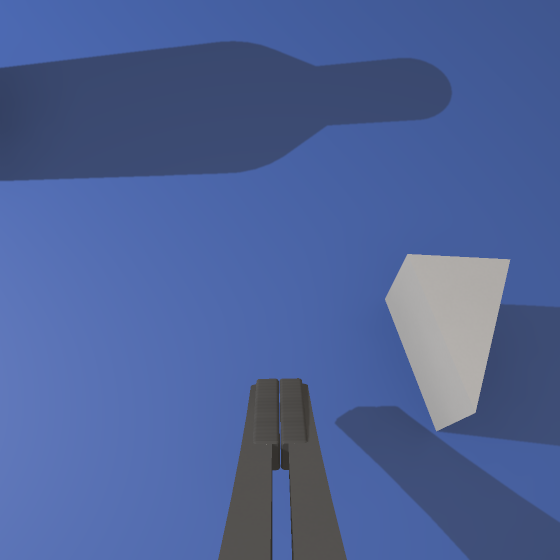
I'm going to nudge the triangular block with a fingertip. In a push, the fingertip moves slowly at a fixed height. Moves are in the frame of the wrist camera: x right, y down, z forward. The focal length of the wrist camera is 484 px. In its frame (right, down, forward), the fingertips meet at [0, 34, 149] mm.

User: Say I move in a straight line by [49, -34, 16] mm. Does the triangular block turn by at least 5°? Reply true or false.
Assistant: true

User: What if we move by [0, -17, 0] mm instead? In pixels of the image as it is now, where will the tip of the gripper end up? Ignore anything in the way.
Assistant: [279, 336]

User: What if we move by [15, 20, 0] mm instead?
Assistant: [326, 455]
